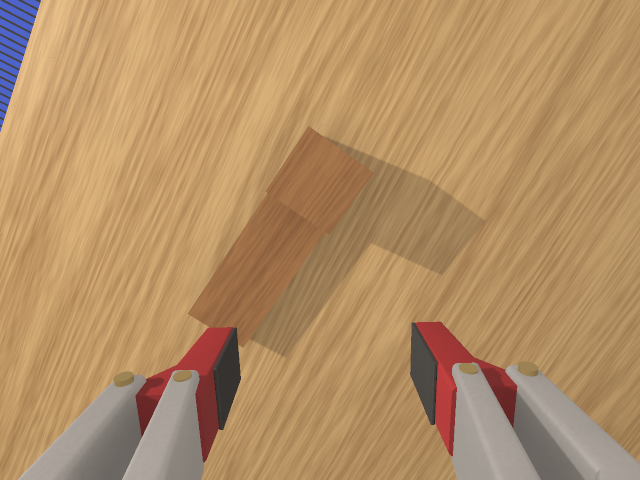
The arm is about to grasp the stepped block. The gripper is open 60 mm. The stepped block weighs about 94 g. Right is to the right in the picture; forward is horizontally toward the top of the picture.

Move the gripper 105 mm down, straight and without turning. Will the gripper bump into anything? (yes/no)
no

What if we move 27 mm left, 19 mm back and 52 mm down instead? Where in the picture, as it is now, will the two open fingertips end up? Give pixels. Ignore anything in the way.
(207, 334) and (328, 331)

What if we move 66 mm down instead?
(265, 287) and (380, 284)

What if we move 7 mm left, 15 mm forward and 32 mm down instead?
(236, 283) and (377, 279)

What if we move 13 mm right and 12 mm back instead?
(278, 383) and (446, 378)
